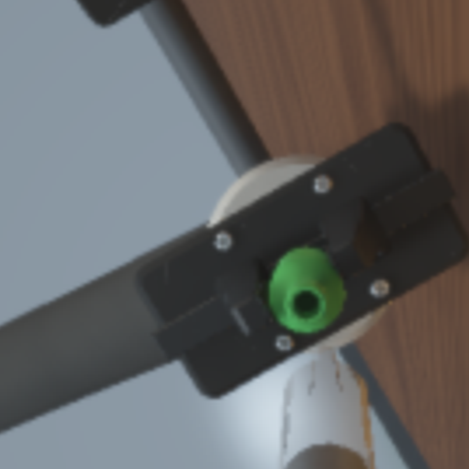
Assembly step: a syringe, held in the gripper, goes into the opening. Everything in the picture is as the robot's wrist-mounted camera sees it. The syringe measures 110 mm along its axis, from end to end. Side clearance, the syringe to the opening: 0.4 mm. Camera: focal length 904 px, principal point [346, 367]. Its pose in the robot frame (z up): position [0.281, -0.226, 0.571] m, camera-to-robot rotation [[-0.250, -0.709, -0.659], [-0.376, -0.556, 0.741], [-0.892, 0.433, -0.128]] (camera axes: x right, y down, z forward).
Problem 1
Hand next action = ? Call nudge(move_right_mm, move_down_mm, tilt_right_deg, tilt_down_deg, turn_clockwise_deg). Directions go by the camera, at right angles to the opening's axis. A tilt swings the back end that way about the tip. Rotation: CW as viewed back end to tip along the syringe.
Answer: nudge(-3.4, -7.0, 1, -16, 0)
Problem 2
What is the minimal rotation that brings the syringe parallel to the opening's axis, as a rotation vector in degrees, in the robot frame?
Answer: [5, 6, 14]
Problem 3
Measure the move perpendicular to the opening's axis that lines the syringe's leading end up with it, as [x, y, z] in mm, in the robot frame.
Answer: [6.6, 4.0, 0.3]
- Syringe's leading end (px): [324, 356]
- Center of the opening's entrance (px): [306, 304]
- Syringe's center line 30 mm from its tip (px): [326, 438]
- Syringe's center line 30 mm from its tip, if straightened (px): [327, 389]
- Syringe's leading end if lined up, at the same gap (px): [305, 319]
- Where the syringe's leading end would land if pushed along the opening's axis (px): [322, 337]
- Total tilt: 16 degrees
